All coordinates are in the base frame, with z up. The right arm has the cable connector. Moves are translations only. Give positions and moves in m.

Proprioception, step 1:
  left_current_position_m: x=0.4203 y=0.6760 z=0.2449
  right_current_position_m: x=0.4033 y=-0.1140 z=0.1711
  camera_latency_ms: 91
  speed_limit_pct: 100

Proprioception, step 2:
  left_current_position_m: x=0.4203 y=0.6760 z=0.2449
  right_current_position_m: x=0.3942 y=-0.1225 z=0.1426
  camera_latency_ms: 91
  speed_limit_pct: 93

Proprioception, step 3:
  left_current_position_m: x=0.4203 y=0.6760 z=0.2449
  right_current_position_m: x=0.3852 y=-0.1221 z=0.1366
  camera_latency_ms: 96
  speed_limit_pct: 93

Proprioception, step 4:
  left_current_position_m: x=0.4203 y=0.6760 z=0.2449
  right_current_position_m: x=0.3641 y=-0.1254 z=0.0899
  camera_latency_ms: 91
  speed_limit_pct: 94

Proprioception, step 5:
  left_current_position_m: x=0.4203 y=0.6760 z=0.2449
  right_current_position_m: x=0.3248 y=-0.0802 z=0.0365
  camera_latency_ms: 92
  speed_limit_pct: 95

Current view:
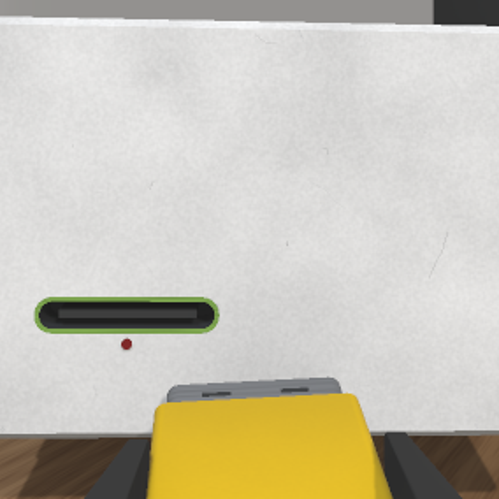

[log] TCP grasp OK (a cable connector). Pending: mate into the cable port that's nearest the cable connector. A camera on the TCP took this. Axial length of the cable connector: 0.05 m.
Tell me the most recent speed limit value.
95%
